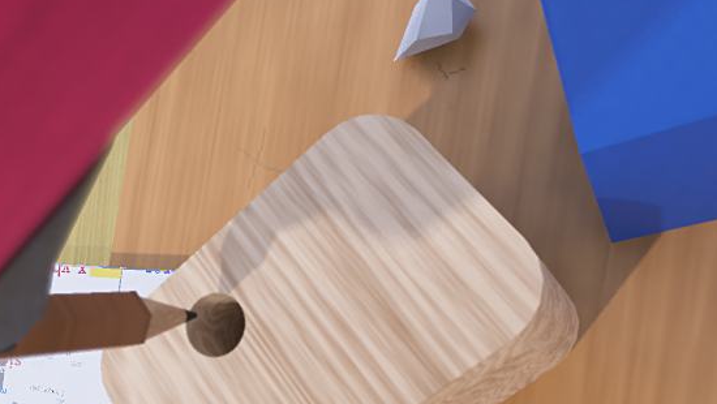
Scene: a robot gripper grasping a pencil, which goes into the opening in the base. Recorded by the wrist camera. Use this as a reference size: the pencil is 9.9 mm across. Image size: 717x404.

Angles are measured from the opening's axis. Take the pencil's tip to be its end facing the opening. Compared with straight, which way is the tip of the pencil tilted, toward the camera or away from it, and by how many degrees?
Toward the camera, 6.7°
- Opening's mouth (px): (214, 324)
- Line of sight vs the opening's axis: 27.8°
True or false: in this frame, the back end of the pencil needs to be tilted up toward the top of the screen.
True
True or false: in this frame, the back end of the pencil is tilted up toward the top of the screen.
False
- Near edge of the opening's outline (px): (244, 332)
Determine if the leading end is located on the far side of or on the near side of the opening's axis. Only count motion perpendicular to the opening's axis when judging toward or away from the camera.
Far side
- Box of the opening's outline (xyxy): [185, 292, 245, 357]
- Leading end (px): (195, 315)
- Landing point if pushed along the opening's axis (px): (209, 318)
